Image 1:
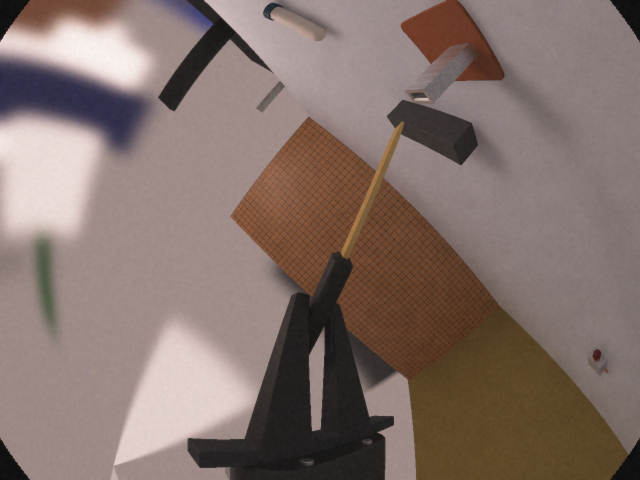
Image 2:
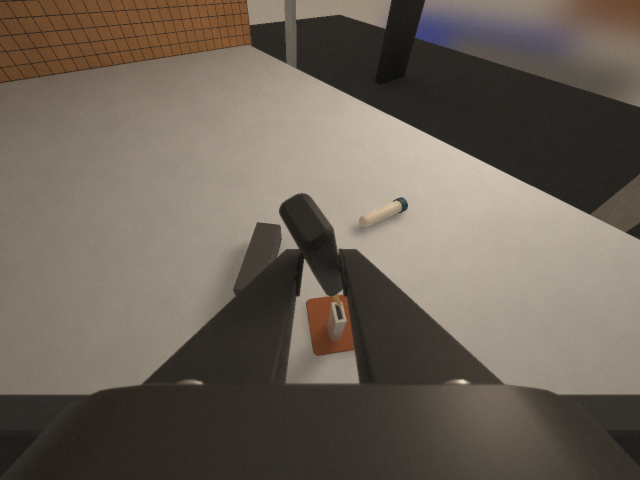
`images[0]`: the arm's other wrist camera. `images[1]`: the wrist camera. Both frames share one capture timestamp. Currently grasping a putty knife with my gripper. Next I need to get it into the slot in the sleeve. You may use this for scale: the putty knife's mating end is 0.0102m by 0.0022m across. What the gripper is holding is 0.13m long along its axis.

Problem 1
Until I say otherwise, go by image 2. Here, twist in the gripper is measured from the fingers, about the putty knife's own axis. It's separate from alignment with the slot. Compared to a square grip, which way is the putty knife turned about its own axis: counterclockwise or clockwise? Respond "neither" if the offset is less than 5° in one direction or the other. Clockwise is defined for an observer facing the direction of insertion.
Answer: counterclockwise

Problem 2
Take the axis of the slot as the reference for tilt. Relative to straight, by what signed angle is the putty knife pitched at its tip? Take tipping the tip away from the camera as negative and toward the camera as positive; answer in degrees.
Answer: -19.5°

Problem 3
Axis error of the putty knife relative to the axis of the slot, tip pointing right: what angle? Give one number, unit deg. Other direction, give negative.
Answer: 5.0

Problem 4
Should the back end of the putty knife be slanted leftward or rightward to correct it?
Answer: It should be slanted rightward.

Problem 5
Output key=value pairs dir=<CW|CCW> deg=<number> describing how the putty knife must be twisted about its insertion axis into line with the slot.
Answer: dir=CW deg=21.5

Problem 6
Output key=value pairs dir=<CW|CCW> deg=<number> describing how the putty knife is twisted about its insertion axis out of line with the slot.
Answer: dir=CCW deg=21.5
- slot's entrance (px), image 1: (418, 96)
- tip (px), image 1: (399, 125)
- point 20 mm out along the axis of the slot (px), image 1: (392, 124)
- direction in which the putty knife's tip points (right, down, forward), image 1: [0.40, -0.91, -0.13]
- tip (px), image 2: (336, 300)
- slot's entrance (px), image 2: (338, 311)
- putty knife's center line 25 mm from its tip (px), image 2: (334, 294)
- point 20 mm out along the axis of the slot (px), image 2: (342, 299)
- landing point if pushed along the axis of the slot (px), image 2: (334, 311)
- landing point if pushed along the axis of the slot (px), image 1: (421, 102)
